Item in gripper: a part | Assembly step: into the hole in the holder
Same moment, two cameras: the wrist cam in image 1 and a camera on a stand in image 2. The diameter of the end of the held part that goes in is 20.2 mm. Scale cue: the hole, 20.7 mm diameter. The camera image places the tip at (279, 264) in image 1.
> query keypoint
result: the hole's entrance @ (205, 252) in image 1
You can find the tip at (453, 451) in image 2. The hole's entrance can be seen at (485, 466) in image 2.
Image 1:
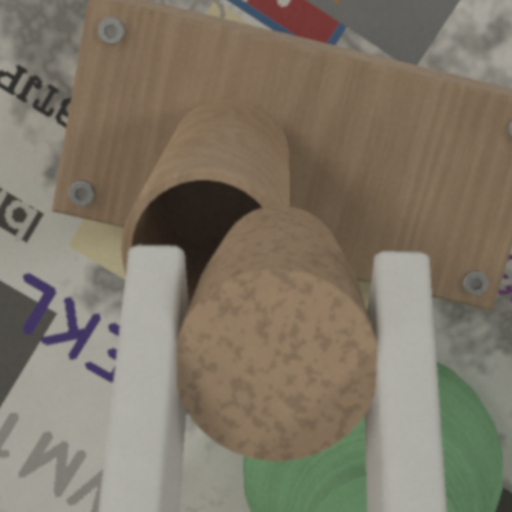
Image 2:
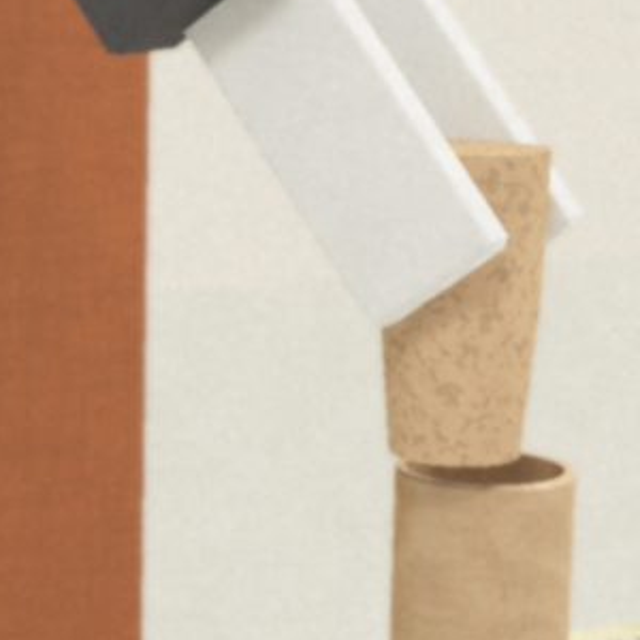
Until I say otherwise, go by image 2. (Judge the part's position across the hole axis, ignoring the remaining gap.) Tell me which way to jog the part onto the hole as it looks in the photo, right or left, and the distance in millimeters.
Right, 4.1 millimeters

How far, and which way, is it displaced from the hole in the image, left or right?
4.1 mm left

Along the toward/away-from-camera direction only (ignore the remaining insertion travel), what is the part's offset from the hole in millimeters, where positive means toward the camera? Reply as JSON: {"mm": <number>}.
{"mm": 9.6}

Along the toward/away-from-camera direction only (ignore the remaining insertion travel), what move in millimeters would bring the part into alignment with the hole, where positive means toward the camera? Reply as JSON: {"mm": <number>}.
{"mm": -9.6}

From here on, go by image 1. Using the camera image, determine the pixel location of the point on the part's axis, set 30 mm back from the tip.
(277, 338)

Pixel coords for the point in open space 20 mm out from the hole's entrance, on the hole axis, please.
(194, 295)

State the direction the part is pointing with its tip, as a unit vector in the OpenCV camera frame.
[-0.01, -0.32, 0.95]

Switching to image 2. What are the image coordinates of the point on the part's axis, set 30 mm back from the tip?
(462, 219)

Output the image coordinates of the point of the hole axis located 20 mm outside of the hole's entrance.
(490, 317)

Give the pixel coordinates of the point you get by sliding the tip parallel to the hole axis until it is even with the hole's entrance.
(452, 482)

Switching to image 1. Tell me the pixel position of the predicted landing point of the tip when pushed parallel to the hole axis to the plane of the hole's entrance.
(280, 257)

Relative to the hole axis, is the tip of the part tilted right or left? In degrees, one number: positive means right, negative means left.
+0.2

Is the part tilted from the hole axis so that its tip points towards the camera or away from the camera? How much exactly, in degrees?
0.0 deg

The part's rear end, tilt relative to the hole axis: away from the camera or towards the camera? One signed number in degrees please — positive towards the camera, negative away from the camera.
0.0
